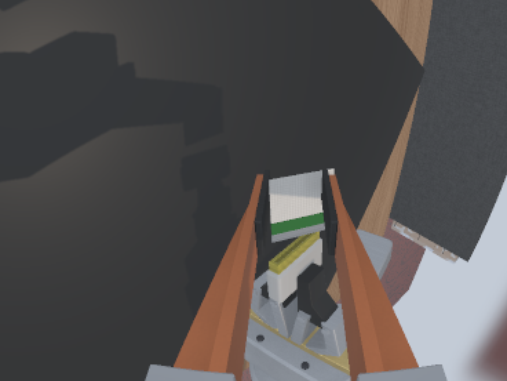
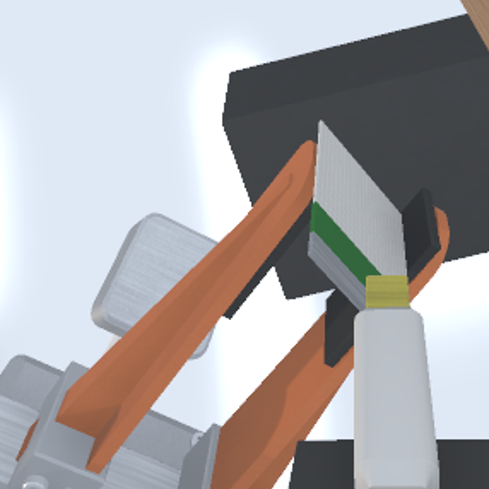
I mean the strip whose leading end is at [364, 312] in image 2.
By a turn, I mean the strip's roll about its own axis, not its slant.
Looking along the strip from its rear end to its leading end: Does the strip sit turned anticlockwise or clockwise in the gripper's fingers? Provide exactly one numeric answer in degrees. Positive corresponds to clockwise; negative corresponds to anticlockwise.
-22.2

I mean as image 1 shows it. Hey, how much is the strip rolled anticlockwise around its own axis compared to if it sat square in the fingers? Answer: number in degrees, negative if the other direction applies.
22.2

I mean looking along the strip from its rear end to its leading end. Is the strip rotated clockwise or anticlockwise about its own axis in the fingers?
Anticlockwise

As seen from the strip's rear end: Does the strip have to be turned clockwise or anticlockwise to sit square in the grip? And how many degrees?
Clockwise, 22.2°
